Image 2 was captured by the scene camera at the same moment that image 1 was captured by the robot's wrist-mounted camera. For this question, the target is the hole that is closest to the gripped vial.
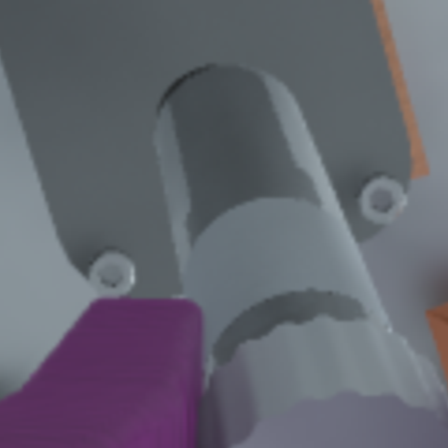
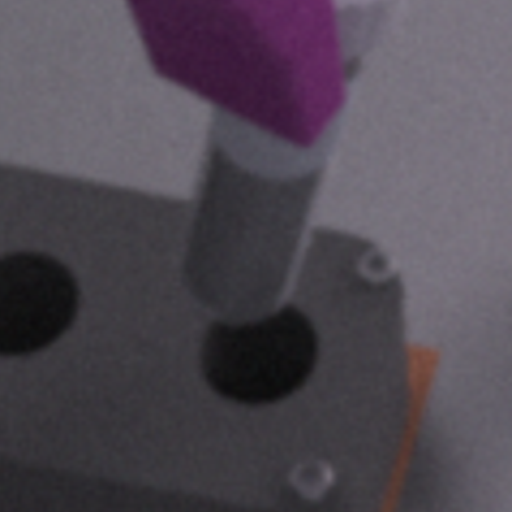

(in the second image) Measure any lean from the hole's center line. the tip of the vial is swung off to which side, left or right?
left

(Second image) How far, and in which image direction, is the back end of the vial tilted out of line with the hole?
13° to the right

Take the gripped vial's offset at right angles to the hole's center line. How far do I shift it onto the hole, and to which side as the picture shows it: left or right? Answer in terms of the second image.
1.6 mm to the right

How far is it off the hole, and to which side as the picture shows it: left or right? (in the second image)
1.6 mm to the left

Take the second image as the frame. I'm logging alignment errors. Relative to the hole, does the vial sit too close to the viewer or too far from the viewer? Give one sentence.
It sits too far from the viewer.
